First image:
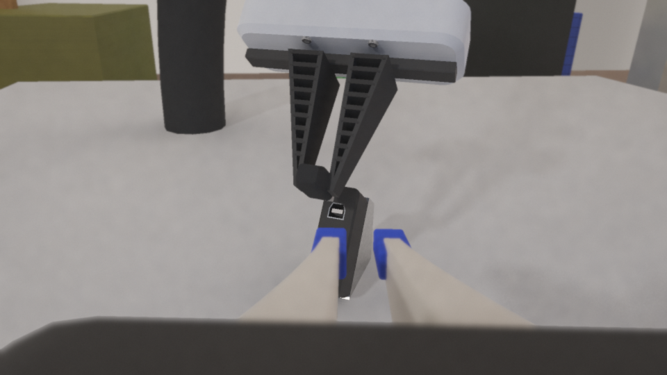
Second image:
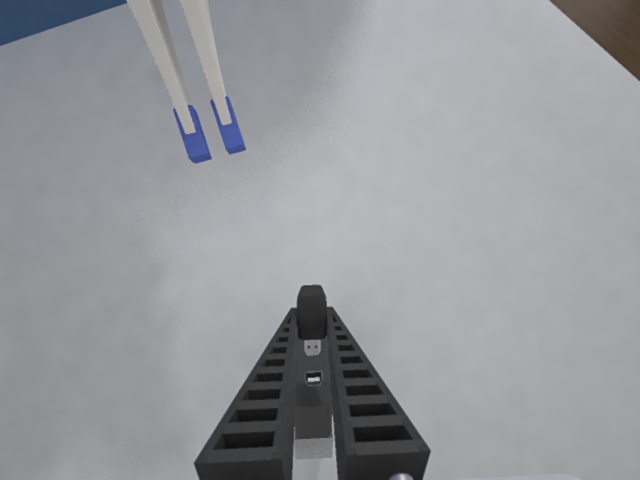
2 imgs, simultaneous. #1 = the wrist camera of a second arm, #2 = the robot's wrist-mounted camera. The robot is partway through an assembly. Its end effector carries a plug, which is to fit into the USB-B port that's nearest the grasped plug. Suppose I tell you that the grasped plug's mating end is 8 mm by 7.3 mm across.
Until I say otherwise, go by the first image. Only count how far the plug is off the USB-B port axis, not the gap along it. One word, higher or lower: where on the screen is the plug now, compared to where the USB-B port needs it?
higher
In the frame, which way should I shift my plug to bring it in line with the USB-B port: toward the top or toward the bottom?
bottom
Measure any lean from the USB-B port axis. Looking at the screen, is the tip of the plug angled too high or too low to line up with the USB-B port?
Too low
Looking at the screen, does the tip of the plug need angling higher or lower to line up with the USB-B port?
Higher
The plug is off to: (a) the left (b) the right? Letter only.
b
